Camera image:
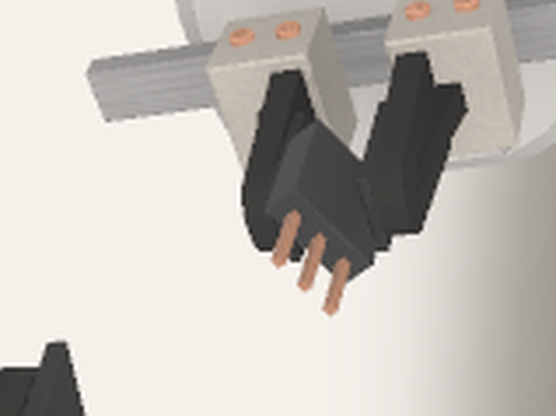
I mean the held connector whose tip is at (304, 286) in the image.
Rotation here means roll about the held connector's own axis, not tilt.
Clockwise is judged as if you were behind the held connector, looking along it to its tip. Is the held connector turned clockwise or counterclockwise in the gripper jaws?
Clockwise

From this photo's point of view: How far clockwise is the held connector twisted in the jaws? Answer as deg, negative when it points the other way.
-28

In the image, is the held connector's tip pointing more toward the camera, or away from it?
Toward

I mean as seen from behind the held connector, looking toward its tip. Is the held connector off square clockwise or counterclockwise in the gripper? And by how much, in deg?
Clockwise, 28 degrees
